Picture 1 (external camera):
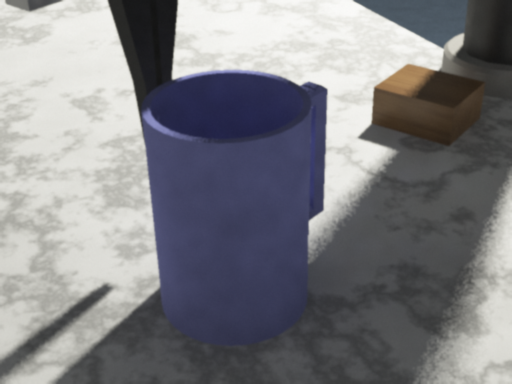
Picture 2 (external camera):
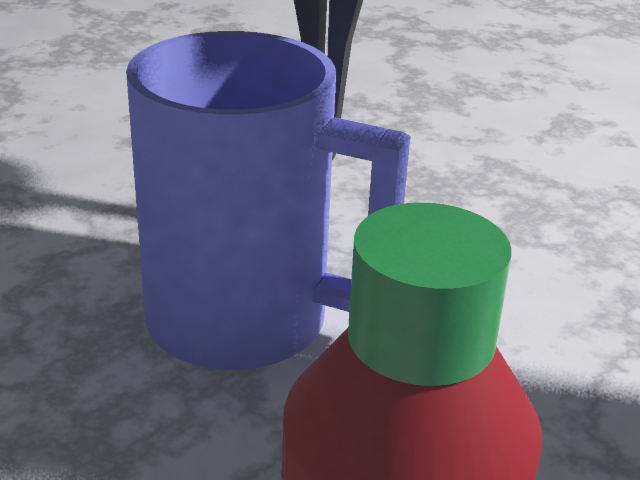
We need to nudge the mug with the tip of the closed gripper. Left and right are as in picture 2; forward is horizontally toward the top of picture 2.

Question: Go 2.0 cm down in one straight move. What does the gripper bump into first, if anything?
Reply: Nothing
